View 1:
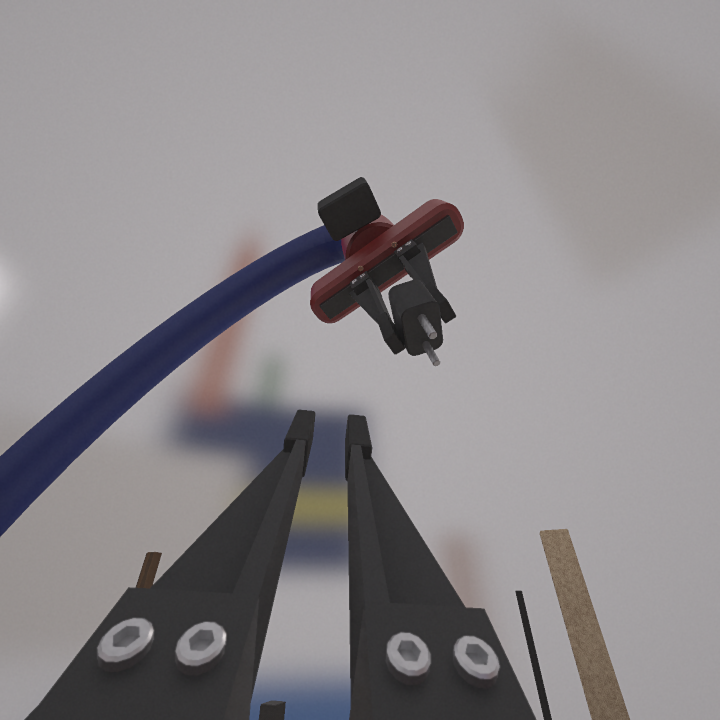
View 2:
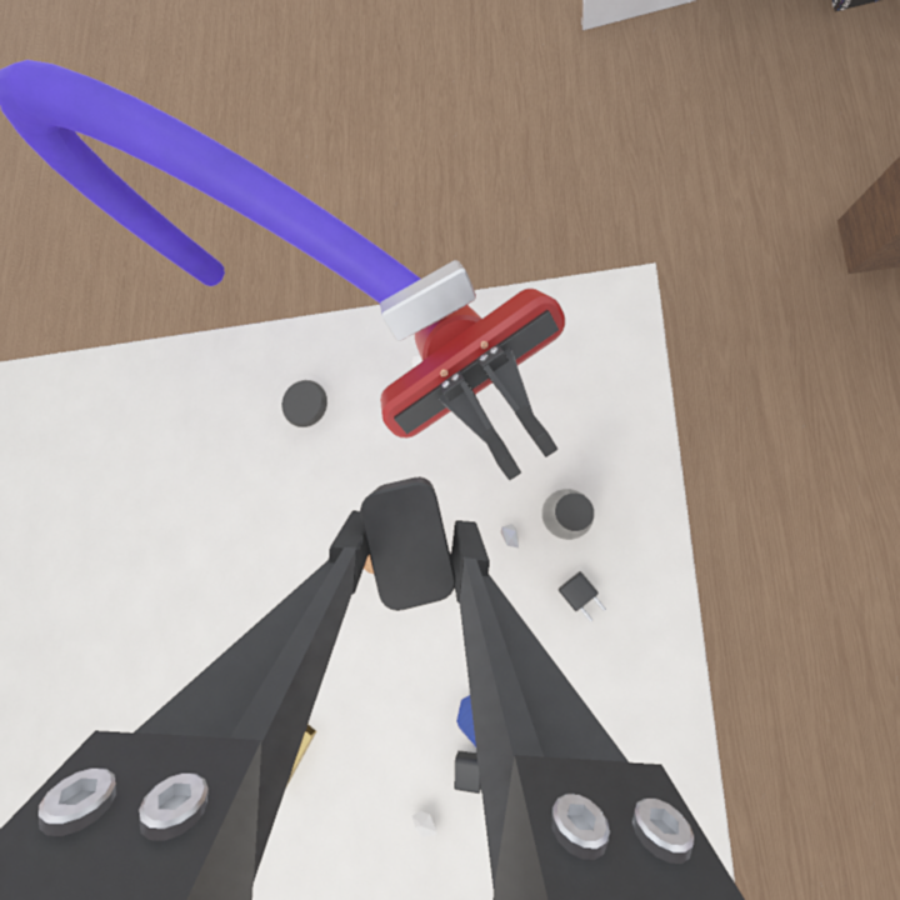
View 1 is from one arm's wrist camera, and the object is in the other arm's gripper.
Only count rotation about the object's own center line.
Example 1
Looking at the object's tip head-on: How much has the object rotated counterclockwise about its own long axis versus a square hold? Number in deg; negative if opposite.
-19
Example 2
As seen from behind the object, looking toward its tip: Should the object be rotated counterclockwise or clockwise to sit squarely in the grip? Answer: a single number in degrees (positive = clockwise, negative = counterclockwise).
19
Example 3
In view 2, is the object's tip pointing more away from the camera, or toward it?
away
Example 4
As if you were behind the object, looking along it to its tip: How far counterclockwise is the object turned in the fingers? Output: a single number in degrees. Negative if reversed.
19
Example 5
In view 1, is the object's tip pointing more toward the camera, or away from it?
toward
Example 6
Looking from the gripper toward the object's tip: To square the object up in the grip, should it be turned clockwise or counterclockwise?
clockwise
